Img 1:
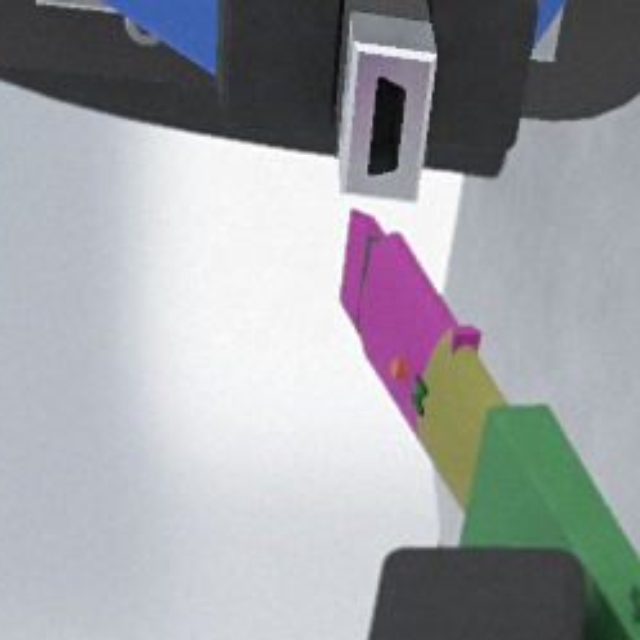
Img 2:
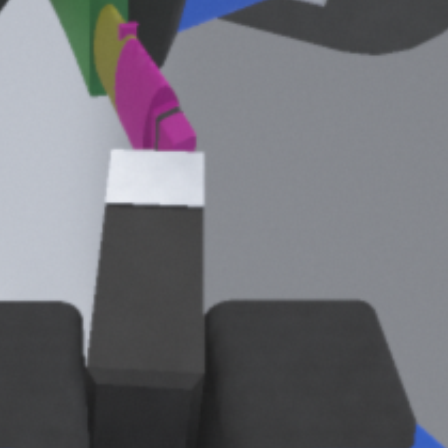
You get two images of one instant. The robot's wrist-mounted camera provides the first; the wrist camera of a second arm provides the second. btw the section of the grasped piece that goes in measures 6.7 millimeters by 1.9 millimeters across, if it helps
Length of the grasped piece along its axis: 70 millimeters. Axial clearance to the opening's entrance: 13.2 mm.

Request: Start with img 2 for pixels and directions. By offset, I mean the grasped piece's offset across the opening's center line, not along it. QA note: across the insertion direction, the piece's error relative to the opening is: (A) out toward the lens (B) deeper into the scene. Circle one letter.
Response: B
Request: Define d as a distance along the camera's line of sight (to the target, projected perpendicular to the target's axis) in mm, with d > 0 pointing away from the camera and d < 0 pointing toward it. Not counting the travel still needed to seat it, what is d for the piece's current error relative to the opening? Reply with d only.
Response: 3.6
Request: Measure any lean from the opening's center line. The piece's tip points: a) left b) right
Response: b
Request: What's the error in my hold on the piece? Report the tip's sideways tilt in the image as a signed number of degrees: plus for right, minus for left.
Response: 16°
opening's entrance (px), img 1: (387, 128)
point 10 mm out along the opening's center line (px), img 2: (156, 151)
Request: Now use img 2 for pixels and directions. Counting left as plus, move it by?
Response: 2.0 mm
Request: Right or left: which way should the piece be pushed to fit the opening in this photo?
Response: It should be pushed to the left.
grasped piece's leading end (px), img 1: (356, 254)
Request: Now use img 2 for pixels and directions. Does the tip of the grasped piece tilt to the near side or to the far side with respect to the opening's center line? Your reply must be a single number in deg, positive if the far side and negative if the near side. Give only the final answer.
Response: 0
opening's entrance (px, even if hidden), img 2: (152, 221)
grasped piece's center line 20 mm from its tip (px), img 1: (460, 419)
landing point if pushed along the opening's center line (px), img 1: (351, 174)
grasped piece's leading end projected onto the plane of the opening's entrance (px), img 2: (180, 268)
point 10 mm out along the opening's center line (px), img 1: (393, 186)
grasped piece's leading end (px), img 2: (182, 175)
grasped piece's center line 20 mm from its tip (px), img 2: (123, 72)
